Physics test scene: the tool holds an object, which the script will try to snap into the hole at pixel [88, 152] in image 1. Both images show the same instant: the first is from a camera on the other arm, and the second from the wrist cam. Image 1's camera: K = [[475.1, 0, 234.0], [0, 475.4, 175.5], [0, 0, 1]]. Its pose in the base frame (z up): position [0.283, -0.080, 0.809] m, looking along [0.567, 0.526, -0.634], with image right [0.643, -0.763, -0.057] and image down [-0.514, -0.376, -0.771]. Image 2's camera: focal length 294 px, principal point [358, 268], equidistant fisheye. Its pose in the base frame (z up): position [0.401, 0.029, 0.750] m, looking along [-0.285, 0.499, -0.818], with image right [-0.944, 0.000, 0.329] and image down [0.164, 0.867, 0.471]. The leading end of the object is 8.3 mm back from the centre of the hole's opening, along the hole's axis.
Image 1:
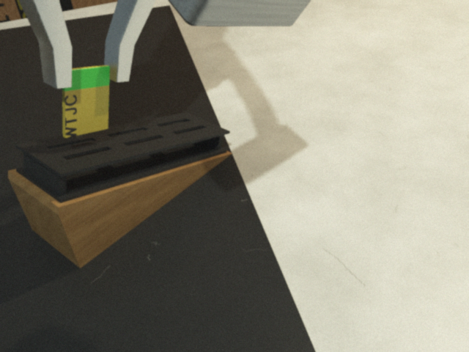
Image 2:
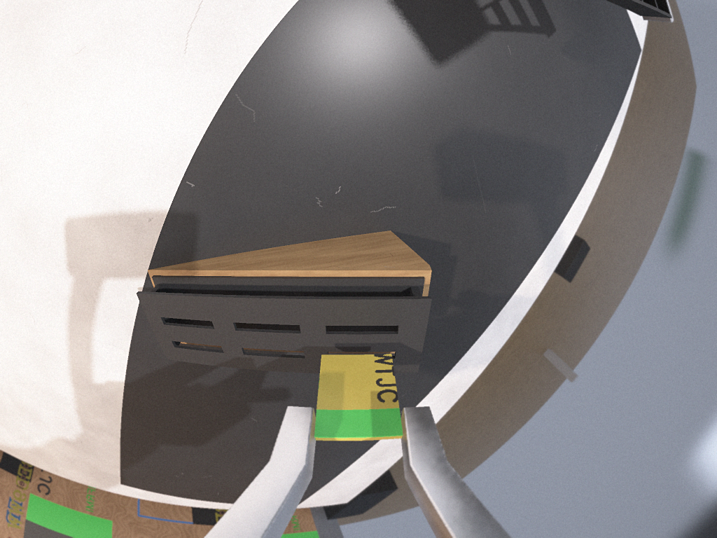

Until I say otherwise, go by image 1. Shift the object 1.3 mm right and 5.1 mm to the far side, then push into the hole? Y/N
No. That move goes the wrong way. Move the object 1.3 mm right and 5.1 mm to the near side. Then guide it straight in.
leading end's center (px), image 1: [86, 132]
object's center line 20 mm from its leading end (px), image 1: [86, 93]
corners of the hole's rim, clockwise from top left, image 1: [61, 156], [107, 146], [112, 149], [66, 159]
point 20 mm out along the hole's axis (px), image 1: [89, 113]
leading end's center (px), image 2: [356, 356]
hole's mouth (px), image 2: [362, 330]
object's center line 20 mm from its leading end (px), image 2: [357, 404]
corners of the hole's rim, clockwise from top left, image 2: [325, 325], [398, 325], [397, 333], [326, 334]
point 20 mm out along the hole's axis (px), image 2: [362, 373]
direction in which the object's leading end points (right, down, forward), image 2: [-0.02, -0.50, 0.87]
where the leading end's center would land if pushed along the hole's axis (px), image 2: [356, 340]
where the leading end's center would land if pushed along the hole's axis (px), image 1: [85, 148]
